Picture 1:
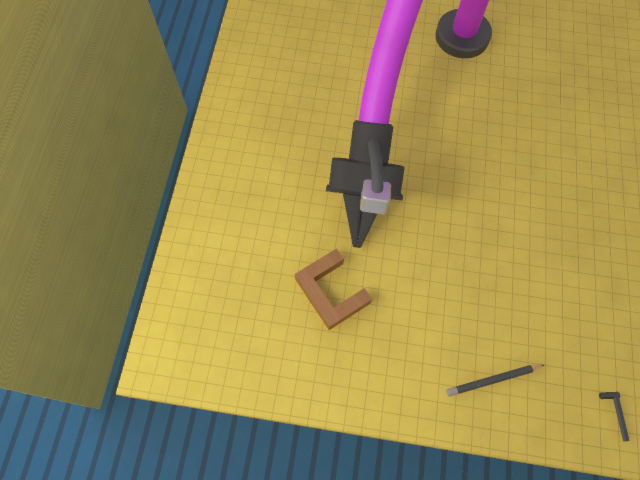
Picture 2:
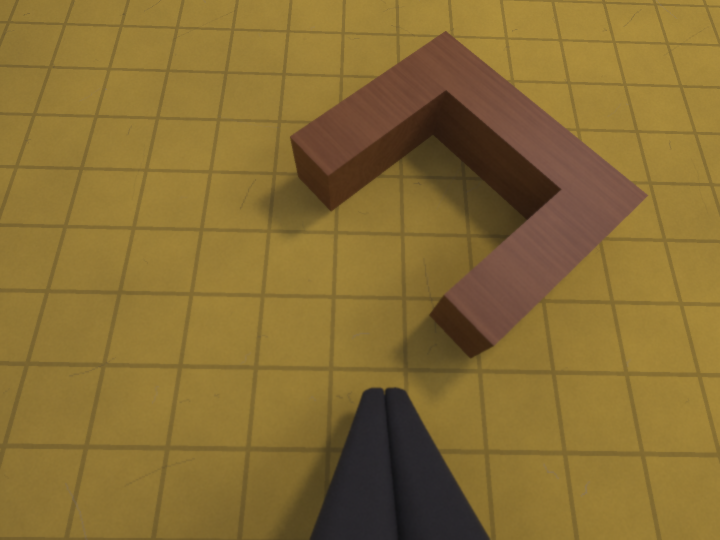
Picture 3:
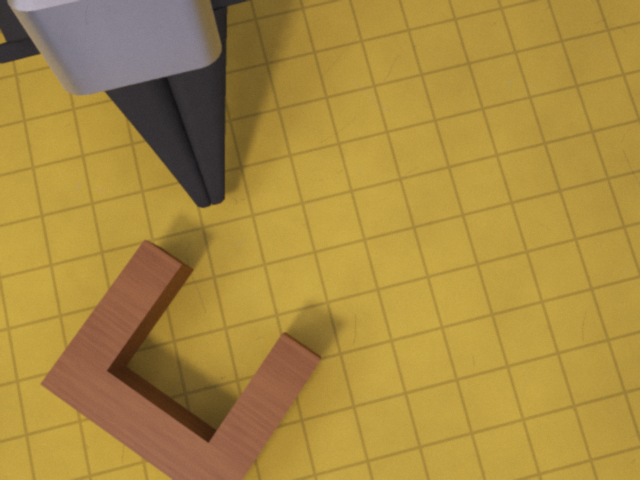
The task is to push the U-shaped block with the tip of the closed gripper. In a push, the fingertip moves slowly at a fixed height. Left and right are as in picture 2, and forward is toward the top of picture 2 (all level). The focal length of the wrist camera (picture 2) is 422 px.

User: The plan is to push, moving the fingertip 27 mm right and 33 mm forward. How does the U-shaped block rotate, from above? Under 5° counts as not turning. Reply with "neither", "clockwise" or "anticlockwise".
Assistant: anticlockwise

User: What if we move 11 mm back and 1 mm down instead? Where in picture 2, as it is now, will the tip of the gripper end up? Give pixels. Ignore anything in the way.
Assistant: (384, 434)

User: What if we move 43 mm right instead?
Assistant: (535, 393)
